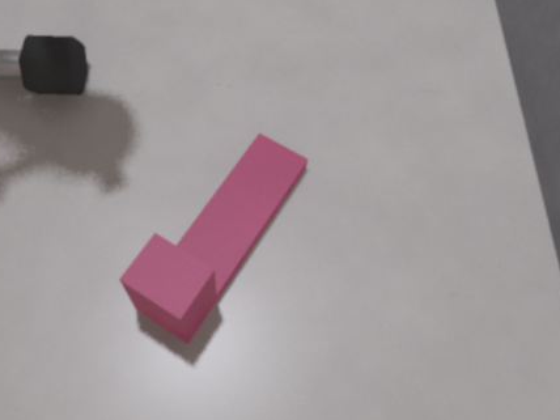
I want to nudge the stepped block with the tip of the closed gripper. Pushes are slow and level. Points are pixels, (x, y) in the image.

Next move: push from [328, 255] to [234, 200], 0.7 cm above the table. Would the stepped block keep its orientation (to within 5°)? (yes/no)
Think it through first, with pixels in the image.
In the image, it goes mostly left.
The center of mass is at [203, 254]. Projected to the push's height, it's at [204, 261].
The push's line passes above the center of mass.
Pushing left, above the center of mass, turns it counterclockwise.
Answer: no
